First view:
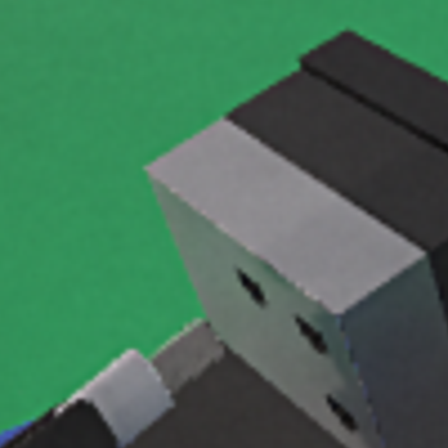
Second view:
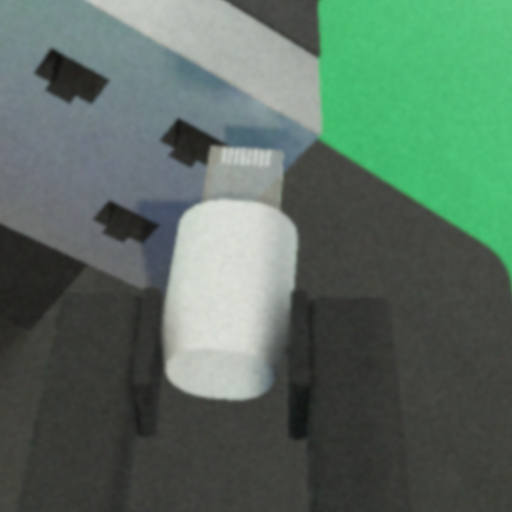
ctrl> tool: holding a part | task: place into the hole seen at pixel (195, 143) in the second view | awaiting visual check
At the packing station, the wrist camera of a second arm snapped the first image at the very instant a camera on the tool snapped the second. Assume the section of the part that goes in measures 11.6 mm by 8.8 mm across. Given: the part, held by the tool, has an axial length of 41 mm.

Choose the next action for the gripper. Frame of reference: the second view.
Swing the part's tail end 4 degrees right and 4 degrees to the near side, pivoting on its tip. Turn it 35 degrees clockwise, as seen from its tail end. Move the part 9.2 mm left and 15.0 mm to the far side. Then slide it straight in.
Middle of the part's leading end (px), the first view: (208, 331)
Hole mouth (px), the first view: (311, 334)
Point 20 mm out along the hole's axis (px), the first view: (240, 385)
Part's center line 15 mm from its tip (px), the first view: (153, 375)
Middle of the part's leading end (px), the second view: (247, 162)
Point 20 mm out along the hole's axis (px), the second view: (188, 217)
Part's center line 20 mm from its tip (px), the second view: (234, 256)
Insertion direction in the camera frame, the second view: [0.02, -0.69, 0.73]
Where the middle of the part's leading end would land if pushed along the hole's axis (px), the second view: (249, 82)
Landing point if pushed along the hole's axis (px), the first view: (289, 274)
